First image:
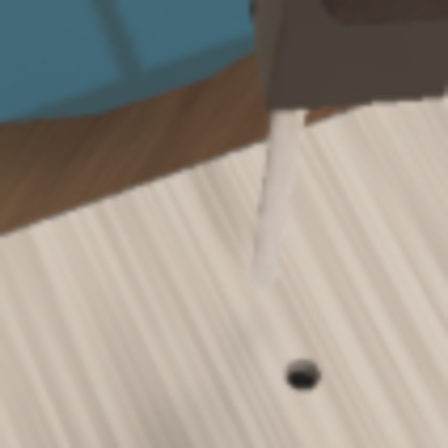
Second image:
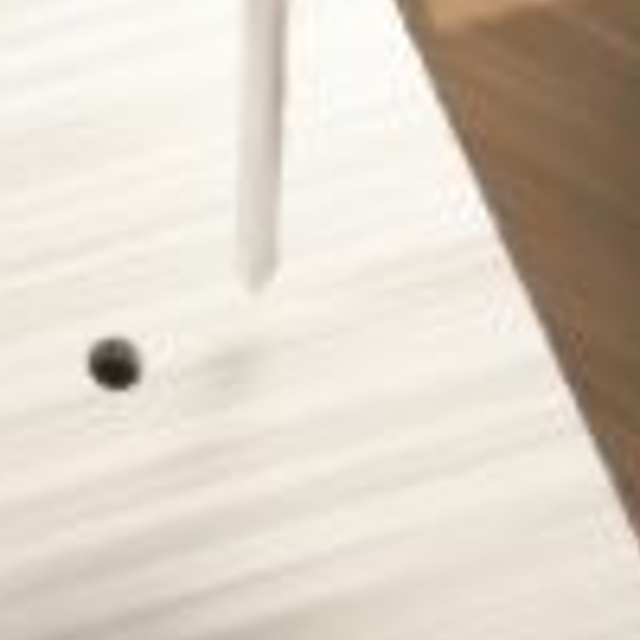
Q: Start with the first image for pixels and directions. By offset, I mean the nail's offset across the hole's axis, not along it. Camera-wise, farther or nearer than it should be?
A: Farther
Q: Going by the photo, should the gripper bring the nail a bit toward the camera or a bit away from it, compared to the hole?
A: A bit toward the camera, 6.8 mm.
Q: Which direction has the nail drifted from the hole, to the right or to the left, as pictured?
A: It has drifted to the left.
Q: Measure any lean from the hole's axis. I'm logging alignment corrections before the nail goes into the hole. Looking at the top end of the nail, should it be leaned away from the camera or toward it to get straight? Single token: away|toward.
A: away
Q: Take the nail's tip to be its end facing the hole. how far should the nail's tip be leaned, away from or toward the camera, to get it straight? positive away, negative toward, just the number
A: -4°
